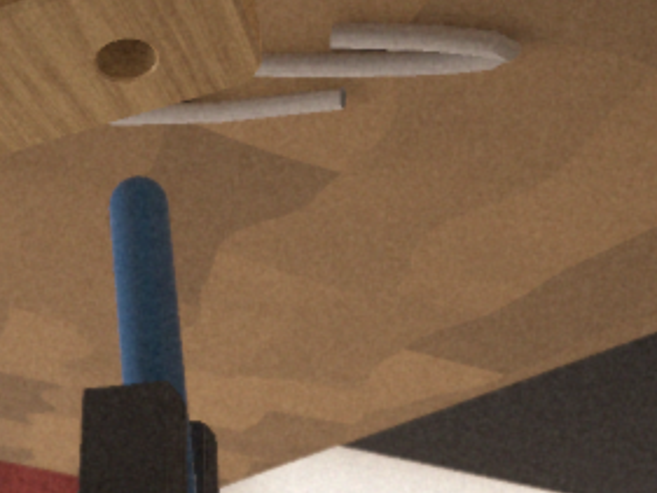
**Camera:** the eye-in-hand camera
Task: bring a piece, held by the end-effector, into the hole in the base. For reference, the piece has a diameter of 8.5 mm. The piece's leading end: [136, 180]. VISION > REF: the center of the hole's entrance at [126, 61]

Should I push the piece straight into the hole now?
Yes. It's lined up and straight, so guide it straight in.
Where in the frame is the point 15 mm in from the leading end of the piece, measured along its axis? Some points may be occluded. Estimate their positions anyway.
[144, 275]
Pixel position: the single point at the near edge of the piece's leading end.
[136, 173]
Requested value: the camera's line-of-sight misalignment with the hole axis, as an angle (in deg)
52 degrees
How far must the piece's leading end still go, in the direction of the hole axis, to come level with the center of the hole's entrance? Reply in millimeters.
20.1 mm
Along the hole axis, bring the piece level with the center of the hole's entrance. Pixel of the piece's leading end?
[126, 62]
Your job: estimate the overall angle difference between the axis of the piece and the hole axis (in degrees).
0 degrees
